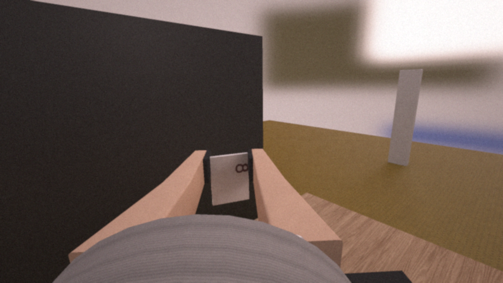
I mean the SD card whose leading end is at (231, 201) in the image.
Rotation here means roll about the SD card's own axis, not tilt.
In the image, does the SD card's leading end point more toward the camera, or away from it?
Away

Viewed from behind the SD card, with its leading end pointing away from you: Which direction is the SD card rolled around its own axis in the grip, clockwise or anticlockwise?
Anticlockwise
